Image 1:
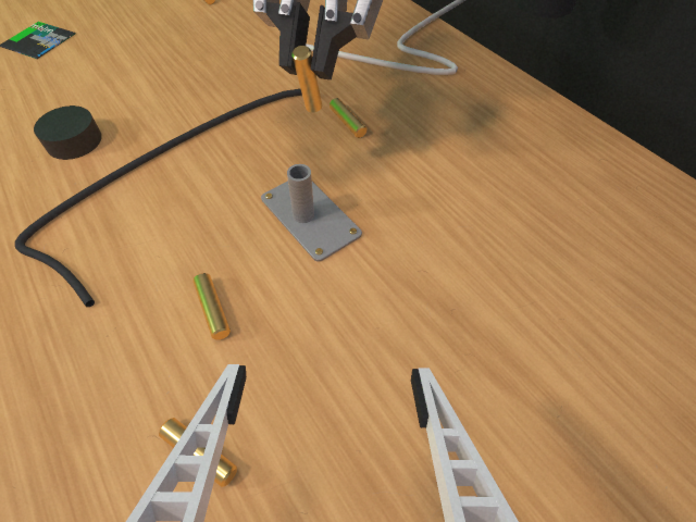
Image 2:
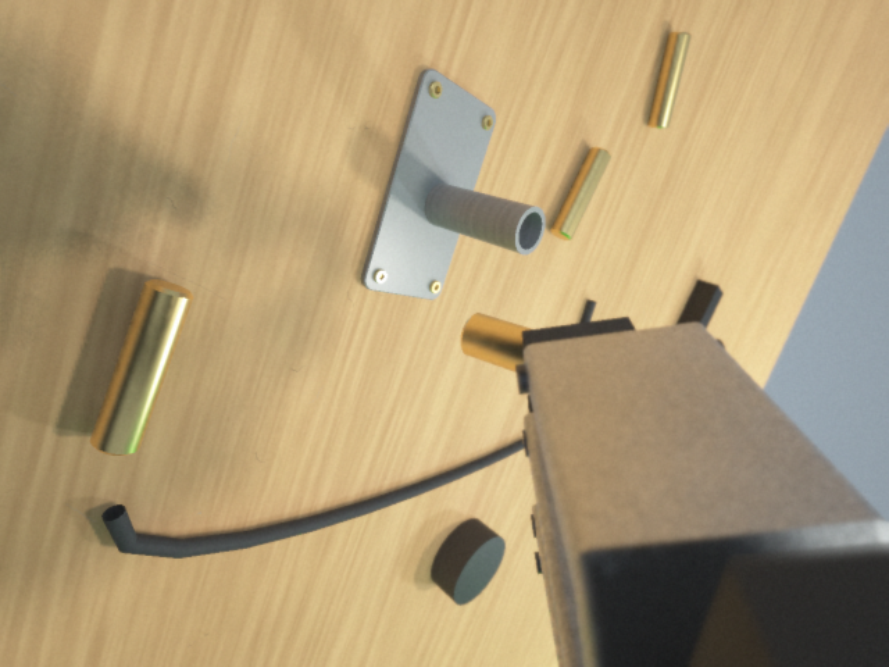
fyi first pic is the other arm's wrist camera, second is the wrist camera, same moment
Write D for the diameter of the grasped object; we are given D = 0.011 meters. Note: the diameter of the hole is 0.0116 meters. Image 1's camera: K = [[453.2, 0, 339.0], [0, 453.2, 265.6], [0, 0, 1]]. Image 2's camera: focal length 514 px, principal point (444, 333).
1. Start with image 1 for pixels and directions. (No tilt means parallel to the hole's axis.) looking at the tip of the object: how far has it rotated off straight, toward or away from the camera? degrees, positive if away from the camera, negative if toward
+10°

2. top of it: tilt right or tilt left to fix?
right

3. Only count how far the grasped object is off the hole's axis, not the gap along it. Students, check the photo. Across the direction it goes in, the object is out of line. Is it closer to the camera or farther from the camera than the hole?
Farther

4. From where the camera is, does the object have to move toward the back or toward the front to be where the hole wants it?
front

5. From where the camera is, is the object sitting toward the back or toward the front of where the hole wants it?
back

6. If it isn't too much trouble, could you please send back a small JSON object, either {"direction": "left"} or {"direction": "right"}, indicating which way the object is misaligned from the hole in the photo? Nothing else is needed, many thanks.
{"direction": "right"}

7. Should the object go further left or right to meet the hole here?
left

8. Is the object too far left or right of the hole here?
right
